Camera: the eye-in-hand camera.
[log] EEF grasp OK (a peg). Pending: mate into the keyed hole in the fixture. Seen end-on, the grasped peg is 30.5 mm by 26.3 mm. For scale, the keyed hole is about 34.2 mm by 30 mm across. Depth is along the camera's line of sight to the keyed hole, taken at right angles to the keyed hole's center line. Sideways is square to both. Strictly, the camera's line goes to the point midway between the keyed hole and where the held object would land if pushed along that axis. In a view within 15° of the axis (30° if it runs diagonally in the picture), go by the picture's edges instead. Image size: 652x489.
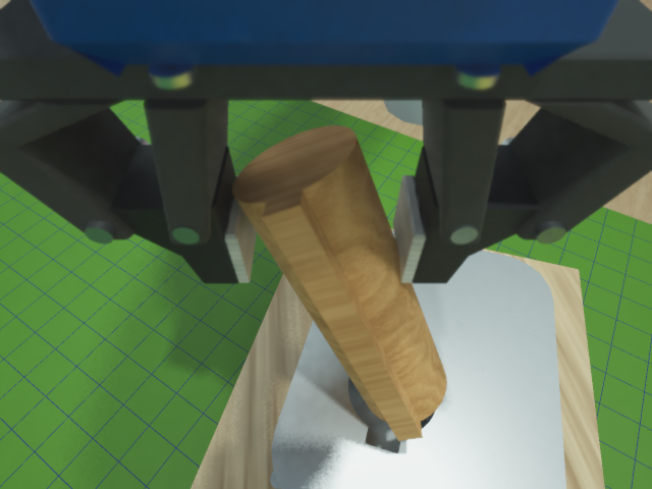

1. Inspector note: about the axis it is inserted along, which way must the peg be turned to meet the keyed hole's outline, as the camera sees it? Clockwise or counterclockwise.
clockwise
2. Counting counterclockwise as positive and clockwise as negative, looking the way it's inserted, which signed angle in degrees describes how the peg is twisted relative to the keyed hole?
16.3°
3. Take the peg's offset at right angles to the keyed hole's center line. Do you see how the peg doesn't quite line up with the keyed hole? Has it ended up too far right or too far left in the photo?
It's ended up too far right.
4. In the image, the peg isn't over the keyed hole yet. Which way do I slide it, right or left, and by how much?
Left, 2.5 mm
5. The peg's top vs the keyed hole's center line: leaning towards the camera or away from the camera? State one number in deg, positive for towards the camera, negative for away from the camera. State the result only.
-1.0
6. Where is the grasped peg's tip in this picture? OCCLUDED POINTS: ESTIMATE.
[403, 383]
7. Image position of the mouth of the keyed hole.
[392, 387]
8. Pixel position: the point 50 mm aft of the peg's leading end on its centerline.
[348, 272]
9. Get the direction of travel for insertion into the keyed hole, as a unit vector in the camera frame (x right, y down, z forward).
[0.00, 0.61, 0.79]
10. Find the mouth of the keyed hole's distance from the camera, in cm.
14.2 cm
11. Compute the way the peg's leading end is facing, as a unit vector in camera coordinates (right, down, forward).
[0.38, 0.73, 0.57]
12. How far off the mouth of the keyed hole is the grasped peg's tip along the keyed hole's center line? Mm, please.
10.0 mm
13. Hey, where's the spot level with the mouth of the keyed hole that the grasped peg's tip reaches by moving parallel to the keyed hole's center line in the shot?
[399, 393]
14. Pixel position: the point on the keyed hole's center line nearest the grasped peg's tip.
[397, 377]
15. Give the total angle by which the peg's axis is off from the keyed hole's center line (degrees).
26.1°
